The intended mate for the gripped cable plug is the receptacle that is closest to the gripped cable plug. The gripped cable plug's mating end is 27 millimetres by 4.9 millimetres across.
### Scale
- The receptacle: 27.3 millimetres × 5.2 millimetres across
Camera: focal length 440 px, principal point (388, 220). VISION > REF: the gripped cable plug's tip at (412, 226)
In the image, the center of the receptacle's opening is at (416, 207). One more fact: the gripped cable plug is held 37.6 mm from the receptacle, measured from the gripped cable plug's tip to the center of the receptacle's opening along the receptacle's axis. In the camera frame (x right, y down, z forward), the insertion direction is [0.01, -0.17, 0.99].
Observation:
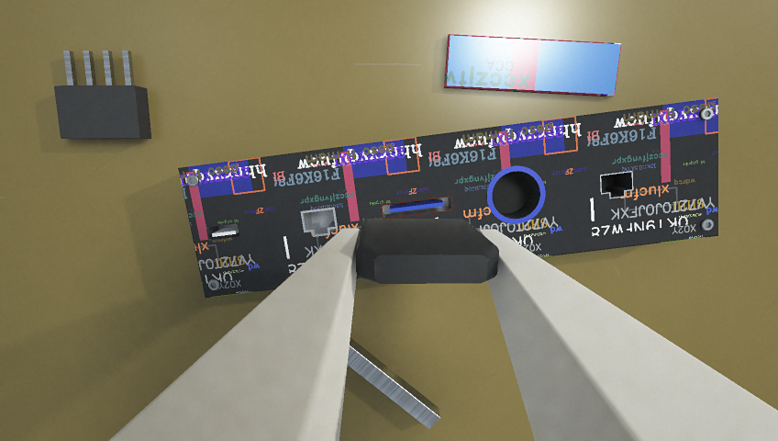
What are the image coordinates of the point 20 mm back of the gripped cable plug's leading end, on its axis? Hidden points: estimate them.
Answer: (417, 239)
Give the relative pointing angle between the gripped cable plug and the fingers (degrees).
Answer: 14°
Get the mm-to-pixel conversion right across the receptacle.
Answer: 2.5
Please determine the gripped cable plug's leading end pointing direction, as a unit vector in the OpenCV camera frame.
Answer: [-0.03, -0.17, 0.99]
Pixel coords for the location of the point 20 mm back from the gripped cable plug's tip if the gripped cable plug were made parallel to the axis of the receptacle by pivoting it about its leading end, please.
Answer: (415, 240)
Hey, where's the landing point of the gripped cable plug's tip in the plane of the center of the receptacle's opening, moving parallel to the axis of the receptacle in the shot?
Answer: (408, 208)
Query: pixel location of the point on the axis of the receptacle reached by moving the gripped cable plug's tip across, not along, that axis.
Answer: (423, 224)
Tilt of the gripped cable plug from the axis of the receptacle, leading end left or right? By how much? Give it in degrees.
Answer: Left, 2°
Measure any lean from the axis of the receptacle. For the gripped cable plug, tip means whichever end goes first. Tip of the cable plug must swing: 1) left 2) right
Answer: 2
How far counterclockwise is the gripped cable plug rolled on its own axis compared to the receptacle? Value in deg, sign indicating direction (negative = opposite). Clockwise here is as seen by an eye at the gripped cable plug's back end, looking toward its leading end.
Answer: -8
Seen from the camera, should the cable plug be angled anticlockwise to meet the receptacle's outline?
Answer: Yes
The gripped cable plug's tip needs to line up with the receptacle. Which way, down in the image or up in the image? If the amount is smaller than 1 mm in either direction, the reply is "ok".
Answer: ok
